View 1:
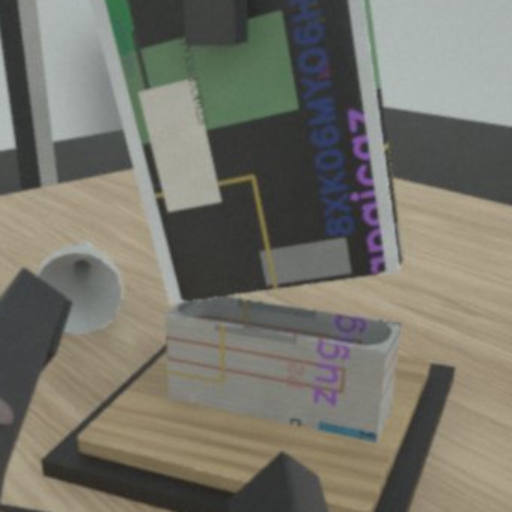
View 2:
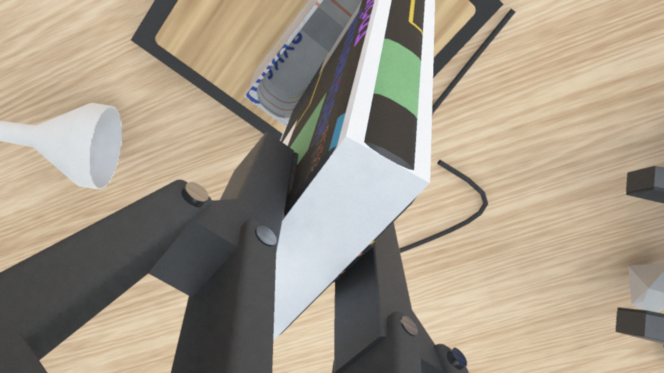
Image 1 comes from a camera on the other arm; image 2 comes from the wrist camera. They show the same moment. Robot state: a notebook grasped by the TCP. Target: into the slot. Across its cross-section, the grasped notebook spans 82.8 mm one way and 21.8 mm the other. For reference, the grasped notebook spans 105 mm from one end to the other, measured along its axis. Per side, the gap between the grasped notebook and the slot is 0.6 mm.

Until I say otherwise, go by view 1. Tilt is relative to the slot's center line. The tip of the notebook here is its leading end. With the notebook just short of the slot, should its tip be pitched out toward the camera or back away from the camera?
Back away from the camera
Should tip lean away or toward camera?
away
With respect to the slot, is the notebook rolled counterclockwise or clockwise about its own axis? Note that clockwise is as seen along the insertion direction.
Counterclockwise
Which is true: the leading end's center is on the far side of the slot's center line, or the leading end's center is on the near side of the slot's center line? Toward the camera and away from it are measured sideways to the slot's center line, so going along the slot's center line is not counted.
Near side
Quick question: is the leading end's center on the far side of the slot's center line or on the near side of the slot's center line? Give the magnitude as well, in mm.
Near side, 12.0 mm
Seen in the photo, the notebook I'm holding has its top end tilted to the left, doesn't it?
Yes
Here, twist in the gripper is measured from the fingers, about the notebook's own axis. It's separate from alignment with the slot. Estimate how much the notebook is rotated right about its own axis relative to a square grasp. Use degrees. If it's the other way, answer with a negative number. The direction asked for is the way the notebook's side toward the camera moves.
+9
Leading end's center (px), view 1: (284, 279)
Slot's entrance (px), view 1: (280, 318)
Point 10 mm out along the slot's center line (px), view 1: (281, 294)
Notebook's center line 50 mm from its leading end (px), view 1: (256, 137)
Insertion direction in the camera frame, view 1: [0.04, 0.87, 0.50]
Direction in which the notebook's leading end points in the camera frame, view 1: [0.24, 0.89, 0.39]
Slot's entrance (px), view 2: (325, 41)
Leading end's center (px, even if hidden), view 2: (353, 64)
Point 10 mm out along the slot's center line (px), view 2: (325, 47)
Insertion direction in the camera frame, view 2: [0.01, -0.52, 0.86]
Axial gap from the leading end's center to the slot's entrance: 20.6 mm
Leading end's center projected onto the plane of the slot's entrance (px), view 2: (352, 49)
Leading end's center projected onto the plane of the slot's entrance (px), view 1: (282, 331)
